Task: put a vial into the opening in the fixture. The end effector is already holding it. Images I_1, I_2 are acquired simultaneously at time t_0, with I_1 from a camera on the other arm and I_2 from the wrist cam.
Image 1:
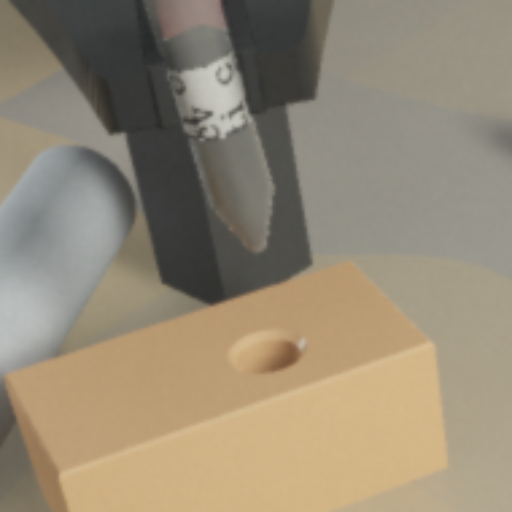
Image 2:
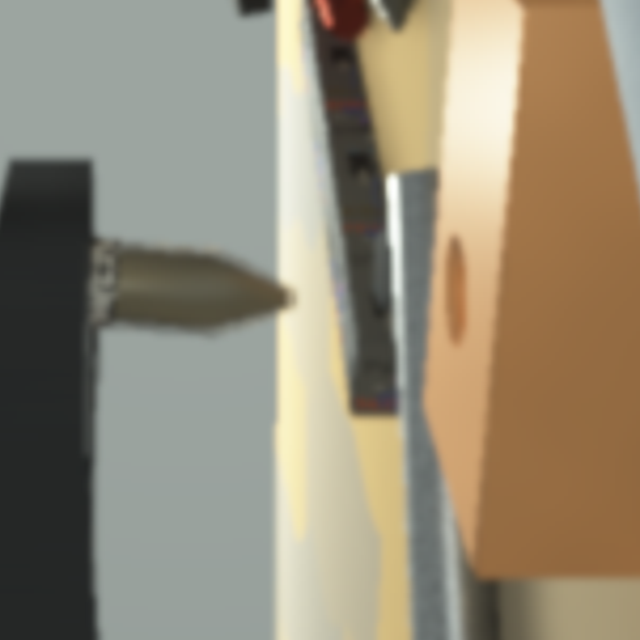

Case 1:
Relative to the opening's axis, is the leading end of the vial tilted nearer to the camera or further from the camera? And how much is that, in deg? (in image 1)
0°

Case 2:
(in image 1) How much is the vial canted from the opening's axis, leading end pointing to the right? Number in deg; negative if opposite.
6

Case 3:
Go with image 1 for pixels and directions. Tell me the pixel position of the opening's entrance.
[267, 351]

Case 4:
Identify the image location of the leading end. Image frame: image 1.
[258, 248]

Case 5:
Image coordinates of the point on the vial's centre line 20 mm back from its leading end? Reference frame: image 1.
[215, 110]

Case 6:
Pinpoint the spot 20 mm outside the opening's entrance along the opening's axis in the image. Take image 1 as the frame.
[242, 223]

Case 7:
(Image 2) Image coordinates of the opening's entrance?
[455, 290]

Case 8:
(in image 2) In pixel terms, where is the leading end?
[295, 299]

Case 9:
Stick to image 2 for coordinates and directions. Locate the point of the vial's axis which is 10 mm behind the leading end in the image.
[197, 291]

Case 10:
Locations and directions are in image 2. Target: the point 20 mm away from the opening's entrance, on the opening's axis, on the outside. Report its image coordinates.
[257, 289]

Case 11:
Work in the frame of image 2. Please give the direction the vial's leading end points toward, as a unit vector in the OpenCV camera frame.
[0.99, 0.10, 0.07]

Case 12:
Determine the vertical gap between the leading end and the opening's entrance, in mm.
16

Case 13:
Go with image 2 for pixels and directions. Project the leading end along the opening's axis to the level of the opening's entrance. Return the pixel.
[453, 300]

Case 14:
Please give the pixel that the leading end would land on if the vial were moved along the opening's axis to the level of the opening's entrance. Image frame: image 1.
[277, 349]

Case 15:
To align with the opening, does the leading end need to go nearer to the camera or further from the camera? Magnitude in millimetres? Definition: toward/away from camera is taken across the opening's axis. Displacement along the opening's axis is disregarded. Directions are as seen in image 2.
1 mm nearer

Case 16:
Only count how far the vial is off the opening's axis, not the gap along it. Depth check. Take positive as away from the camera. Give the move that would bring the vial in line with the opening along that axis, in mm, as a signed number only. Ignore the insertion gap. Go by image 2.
-1
